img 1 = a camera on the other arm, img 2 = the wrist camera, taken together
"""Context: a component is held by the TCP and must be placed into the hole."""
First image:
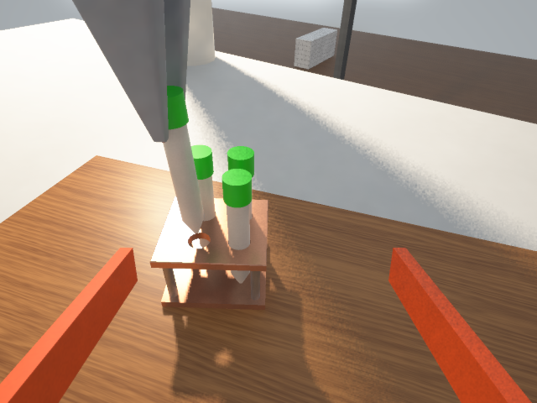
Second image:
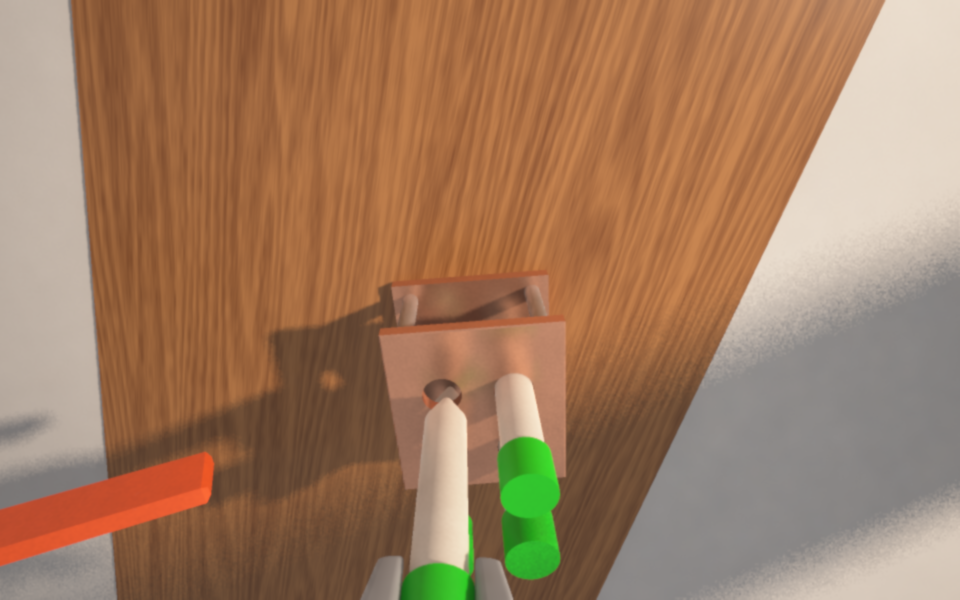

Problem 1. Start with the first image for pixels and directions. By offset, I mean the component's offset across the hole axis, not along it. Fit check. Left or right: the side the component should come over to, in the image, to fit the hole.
Right

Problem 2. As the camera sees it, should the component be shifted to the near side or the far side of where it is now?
the near side

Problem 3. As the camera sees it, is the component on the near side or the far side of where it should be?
the far side

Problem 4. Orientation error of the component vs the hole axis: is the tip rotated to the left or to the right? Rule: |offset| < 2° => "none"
Right

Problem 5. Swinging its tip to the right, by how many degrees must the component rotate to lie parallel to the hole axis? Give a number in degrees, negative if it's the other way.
-3
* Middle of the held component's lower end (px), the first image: (196, 231)
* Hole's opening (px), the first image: (199, 240)
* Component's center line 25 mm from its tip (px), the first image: (187, 192)
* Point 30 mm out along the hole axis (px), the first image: (192, 193)
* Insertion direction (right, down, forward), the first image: [-0.03, 0.78, 0.62]
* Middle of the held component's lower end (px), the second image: (446, 401)
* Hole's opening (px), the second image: (442, 395)
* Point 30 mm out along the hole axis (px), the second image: (438, 470)
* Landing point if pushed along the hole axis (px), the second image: (446, 391)
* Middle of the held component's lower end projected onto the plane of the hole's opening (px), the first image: (197, 238)
